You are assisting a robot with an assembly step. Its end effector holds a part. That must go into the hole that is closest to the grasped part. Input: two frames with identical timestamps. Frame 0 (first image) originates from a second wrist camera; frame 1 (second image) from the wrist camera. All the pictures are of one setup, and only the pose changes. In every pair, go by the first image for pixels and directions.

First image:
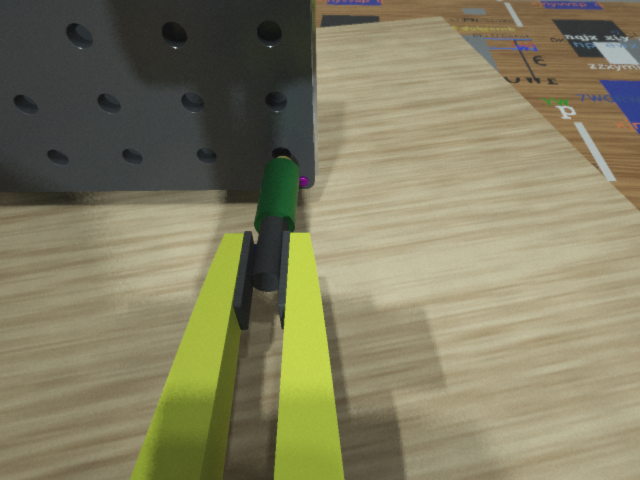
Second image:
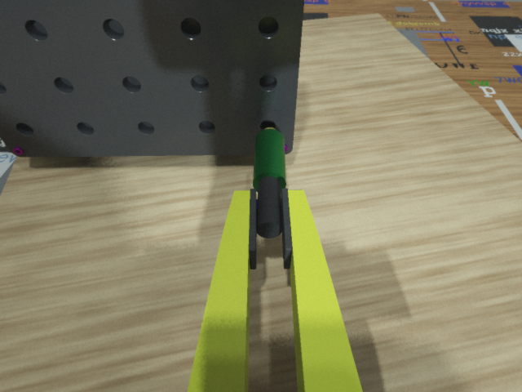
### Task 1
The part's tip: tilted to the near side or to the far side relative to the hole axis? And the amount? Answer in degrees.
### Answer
2° to the far side

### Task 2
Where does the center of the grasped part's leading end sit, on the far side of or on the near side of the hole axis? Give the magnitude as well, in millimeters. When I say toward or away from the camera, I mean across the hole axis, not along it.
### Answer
1 mm to the far side
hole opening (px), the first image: (281, 155)
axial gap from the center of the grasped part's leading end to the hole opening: 4 mm

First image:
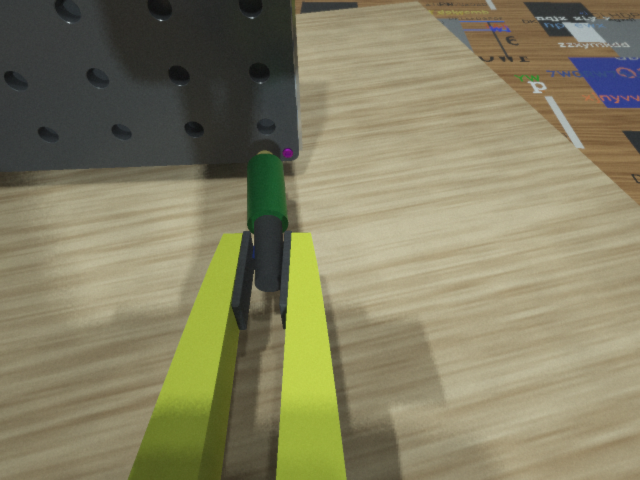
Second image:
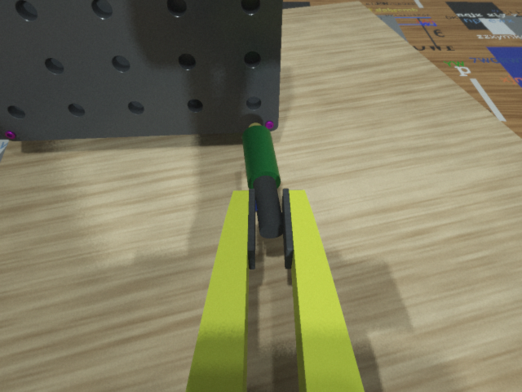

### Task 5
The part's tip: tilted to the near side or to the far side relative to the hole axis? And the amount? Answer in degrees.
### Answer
0°

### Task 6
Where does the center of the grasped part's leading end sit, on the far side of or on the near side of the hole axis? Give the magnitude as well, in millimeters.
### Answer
2 mm to the far side
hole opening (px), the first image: (266, 127)
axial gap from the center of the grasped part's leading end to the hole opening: 20 mm

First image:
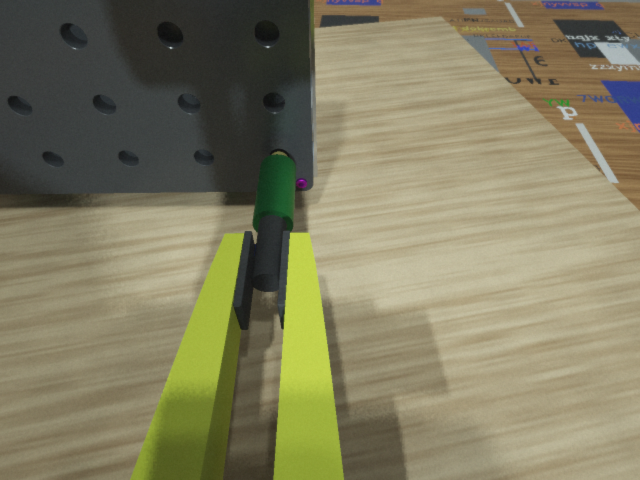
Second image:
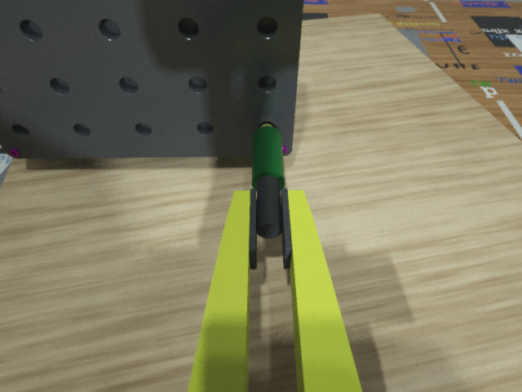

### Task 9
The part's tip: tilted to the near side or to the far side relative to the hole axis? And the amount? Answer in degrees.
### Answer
0°

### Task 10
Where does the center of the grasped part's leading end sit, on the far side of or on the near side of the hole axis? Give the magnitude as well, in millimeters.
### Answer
0 mm
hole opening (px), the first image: (279, 157)
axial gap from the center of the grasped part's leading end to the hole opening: 1 mm

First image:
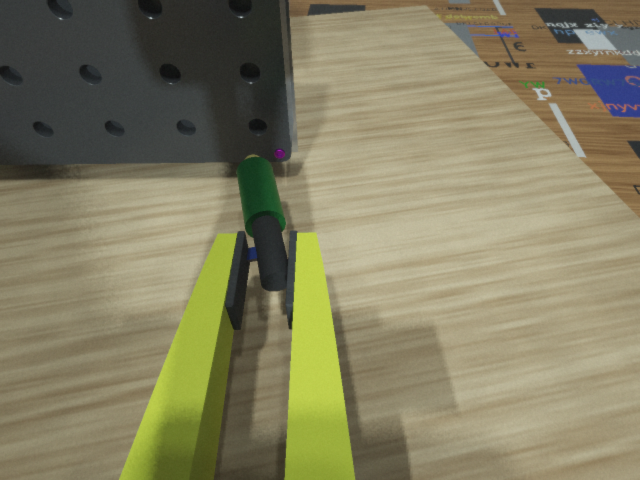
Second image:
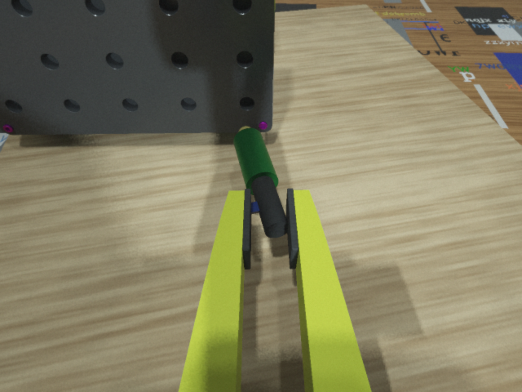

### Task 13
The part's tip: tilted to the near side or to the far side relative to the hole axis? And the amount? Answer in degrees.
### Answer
4° to the far side

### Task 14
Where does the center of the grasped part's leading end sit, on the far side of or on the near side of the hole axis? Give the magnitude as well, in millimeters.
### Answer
4 mm to the far side
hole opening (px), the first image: (257, 127)
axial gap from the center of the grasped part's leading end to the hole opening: 21 mm

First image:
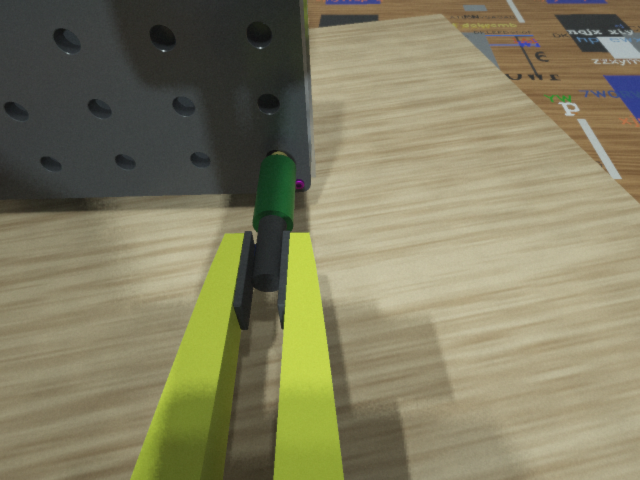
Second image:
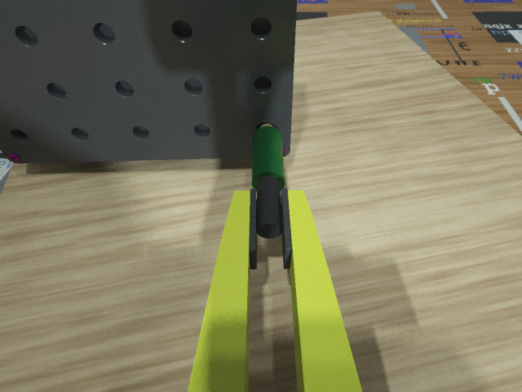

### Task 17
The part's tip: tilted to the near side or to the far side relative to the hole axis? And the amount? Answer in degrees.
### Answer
0°
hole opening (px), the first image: (275, 158)
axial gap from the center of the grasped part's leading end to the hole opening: 0 mm
